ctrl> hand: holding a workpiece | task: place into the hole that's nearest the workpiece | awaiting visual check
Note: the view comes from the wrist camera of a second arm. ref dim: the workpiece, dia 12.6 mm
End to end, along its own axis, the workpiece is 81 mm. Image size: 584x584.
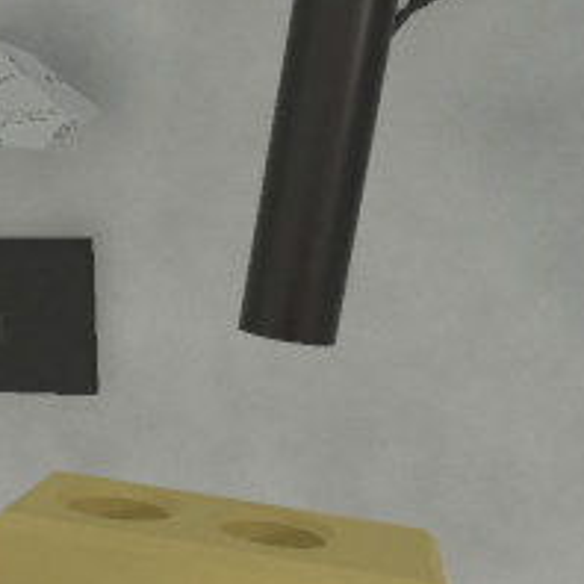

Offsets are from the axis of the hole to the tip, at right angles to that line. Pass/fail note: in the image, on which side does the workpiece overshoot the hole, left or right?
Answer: Left

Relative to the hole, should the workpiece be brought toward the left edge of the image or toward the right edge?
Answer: It should be brought toward the right edge.

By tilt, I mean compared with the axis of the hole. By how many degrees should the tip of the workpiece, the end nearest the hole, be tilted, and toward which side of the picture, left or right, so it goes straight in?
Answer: 2° to the right
